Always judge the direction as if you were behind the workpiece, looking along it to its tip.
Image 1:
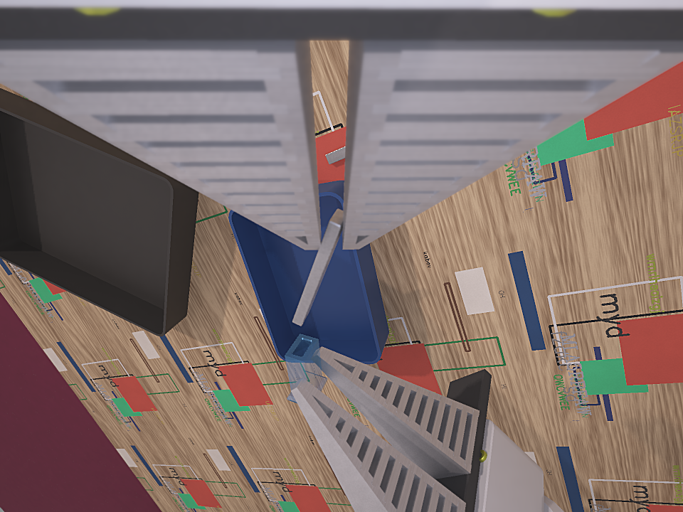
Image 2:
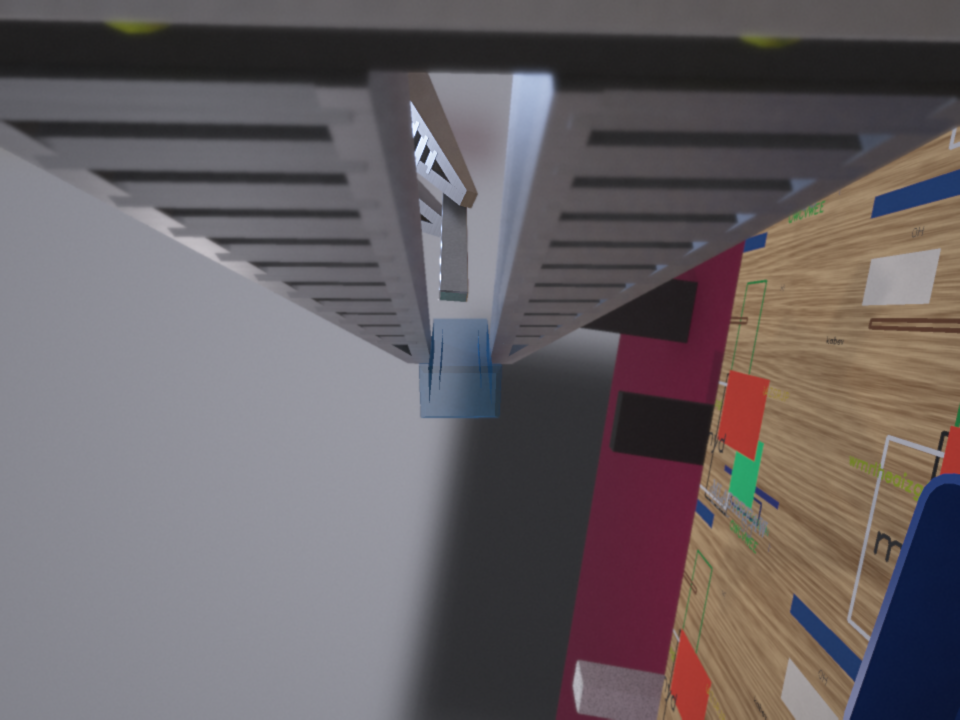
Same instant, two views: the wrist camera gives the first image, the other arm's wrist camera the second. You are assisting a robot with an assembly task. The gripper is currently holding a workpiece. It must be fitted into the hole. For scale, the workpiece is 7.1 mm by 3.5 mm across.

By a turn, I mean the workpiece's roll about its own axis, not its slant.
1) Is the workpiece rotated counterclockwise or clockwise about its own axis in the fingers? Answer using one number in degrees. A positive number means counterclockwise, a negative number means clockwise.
-20
